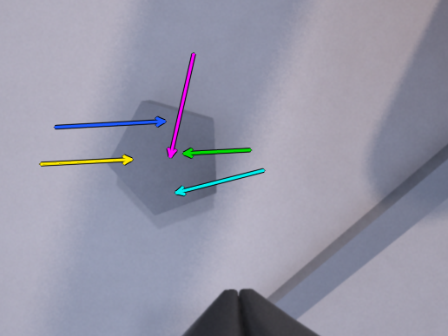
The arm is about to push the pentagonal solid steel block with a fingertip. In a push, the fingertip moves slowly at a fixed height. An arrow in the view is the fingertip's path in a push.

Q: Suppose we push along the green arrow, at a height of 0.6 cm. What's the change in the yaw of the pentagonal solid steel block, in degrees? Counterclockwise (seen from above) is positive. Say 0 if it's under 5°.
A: 0
